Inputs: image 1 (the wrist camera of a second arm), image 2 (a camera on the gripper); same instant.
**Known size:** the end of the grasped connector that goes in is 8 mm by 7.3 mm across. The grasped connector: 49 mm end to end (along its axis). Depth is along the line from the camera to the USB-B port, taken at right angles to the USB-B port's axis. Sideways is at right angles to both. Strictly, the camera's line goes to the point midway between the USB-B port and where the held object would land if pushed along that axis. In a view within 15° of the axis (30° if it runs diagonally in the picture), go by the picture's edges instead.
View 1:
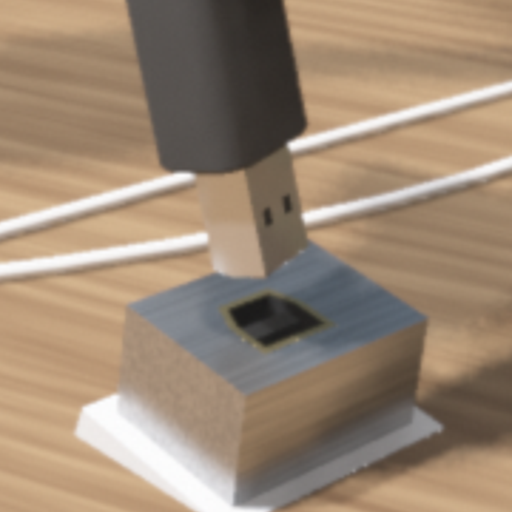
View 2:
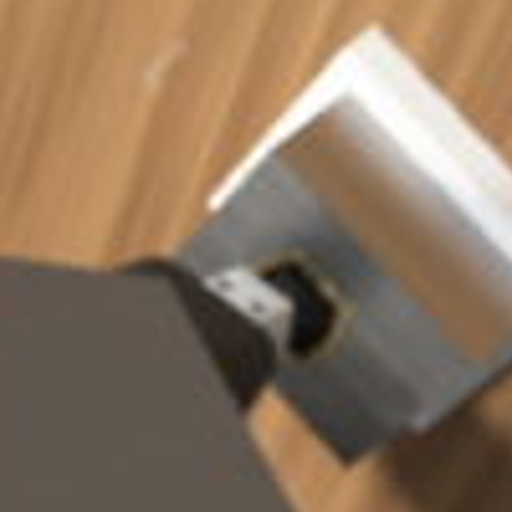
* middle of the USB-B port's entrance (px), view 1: [271, 318]
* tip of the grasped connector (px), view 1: [258, 262]
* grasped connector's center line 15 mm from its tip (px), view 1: [230, 121]
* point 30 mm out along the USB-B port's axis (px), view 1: [305, 54]
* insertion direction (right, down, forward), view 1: [-0.12, 0.93, 0.36]
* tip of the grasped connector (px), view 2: [246, 319]
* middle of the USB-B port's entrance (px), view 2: [294, 306]
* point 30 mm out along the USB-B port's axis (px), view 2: [94, 477]
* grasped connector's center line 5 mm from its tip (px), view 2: [222, 330]
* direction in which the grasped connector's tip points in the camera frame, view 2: [0.53, -0.29, 0.80]
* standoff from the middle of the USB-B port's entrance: 7 mm
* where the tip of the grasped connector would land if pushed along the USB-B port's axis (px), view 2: [287, 285]
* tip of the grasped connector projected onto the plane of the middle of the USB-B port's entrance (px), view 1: [251, 318]

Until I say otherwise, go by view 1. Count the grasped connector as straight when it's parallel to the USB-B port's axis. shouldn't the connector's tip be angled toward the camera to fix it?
no

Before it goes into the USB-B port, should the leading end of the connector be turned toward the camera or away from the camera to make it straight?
away

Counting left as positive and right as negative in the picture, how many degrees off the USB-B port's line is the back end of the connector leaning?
18°

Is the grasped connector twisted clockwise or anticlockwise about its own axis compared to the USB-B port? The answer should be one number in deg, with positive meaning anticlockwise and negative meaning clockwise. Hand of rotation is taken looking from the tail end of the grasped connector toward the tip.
+15

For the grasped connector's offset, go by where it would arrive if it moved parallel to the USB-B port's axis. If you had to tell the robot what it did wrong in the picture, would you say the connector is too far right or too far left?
I'd say it's too far left.
